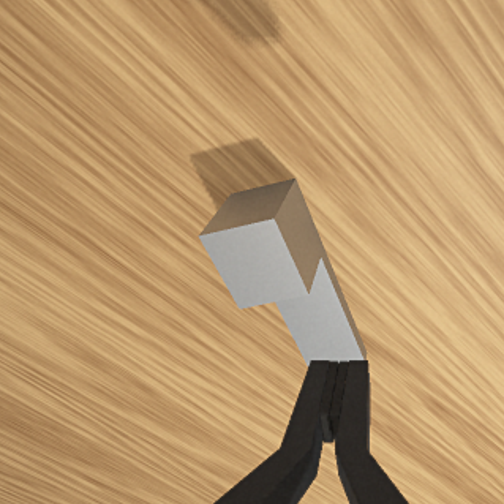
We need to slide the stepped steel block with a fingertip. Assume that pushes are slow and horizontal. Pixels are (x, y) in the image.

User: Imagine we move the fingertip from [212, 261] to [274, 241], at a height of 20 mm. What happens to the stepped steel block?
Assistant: It slides, and turns clockwise by about 25° (seen from above).
